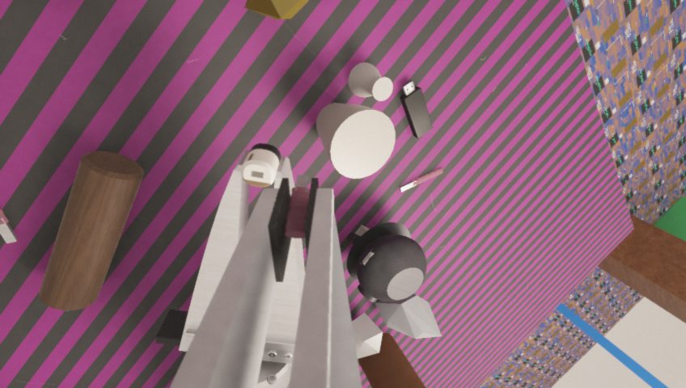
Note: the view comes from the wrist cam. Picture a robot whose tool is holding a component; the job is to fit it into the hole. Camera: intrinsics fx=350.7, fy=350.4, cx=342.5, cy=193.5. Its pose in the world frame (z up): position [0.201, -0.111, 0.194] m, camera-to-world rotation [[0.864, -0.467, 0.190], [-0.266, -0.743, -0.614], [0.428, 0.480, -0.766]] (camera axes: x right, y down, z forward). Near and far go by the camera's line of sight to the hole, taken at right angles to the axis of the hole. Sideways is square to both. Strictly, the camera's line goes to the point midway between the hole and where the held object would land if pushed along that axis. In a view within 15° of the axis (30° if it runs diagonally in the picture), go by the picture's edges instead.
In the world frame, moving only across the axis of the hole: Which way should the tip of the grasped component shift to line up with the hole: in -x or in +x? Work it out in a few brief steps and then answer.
Move right ≈ -16.0 mm, along [0.71, -0.58, 0.40]
Move away from the camera ≈ 5.0 mm, along [-0.57, -0.80, -0.15]
x: -16.0 × 0.71 + 5.0 × -0.57 = -14.2 mm
=> -x
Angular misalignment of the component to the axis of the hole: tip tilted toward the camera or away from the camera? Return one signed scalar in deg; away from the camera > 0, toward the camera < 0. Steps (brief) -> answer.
Tip at [302, 177]
30 mm back along its center line: [298, 216]
If it were straight, that would be at [292, 227]
The difference has a component of 11.6 px toward the camera
At about 2.76 px/mm, that's 11.6 / 2.76 = 4.2 mm
Its back end leans asin(4.2 / 30) = 8° that way, so its tip points away from the camera
=> 8
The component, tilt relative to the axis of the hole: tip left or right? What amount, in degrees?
Left, 1 deg
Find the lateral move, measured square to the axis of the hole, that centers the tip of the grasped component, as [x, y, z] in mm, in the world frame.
[-14.2, 5.2, -7.2]
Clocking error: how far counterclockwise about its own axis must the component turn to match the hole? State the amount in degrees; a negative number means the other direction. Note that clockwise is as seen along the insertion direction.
-3
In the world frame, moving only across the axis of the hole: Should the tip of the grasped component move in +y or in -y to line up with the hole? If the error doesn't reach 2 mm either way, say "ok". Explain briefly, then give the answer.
Move right ≈ -16.0 mm, along [0.71, -0.58, 0.40]
Move away from the camera ≈ 5.0 mm, along [-0.57, -0.80, -0.15]
y: -16.0 × -0.58 + 5.0 × -0.8 = 5.3 mm
=> +y
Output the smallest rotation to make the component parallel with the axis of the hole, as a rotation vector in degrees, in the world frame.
[5, -5, 3]
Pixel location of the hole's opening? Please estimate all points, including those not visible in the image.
[257, 174]
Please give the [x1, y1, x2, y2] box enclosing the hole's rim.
[250, 170, 263, 178]
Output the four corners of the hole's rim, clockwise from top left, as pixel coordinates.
[251, 170], [263, 172], [263, 178], [250, 176]
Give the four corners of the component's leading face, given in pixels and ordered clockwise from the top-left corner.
[297, 174], [308, 175], [307, 180], [296, 179]
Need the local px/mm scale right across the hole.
2.8
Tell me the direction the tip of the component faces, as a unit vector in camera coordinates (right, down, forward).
[-0.06, -0.42, 0.91]
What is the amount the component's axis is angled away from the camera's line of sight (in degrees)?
22 deg
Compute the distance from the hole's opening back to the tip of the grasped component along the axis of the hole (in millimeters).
0.8 mm
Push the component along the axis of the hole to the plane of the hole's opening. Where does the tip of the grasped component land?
[302, 176]
